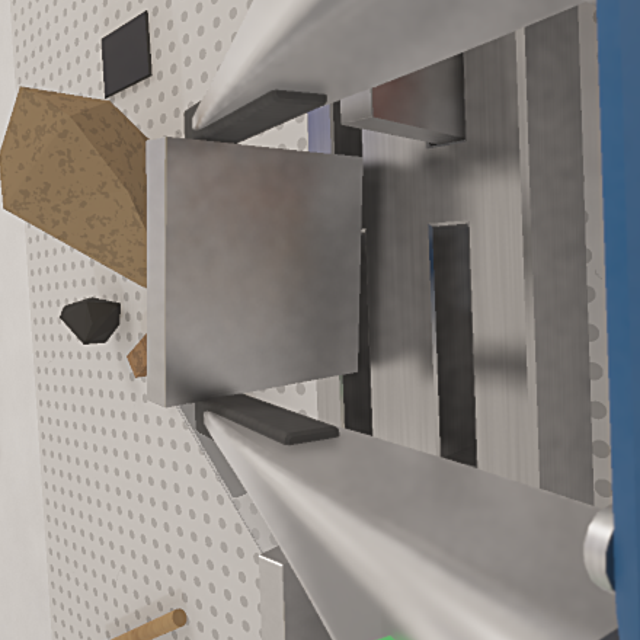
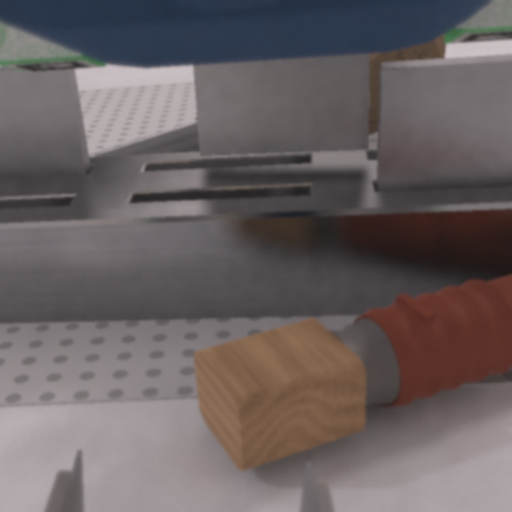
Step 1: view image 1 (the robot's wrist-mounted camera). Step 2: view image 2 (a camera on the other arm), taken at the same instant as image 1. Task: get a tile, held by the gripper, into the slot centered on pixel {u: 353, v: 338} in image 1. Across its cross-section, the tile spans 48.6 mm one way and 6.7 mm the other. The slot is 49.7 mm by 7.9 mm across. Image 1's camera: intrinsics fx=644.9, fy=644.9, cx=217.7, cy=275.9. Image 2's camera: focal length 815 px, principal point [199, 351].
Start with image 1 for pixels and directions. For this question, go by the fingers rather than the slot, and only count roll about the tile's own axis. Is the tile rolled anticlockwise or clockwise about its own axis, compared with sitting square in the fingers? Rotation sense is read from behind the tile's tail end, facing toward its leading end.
clockwise
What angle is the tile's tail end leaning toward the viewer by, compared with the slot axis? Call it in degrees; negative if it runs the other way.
-6
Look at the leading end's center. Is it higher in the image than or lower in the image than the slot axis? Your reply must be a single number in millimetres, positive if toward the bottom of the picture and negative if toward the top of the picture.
-17
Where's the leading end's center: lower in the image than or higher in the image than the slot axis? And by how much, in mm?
17 mm higher
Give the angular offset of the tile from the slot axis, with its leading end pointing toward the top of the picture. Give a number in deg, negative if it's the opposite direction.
0
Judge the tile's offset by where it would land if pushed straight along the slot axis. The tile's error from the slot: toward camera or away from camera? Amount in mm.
Toward camera, 4 mm.
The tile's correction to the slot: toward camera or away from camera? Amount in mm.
Away from camera, 4 mm.
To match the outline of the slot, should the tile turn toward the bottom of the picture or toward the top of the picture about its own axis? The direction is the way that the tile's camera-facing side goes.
up
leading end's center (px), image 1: [349, 265]
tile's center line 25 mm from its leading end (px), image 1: [267, 268]
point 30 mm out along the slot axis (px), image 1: [266, 352]
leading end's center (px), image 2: [283, 150]
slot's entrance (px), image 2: [226, 162]
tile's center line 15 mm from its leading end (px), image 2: [281, 97]
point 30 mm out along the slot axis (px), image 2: [218, 58]
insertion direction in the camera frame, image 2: [0.09, 0.85, 0.53]
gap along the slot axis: 4 mm
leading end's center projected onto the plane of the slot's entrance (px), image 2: [283, 162]
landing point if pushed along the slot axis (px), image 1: [358, 264]
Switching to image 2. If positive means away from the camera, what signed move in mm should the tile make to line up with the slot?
+3 mm
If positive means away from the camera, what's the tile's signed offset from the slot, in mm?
-3 mm
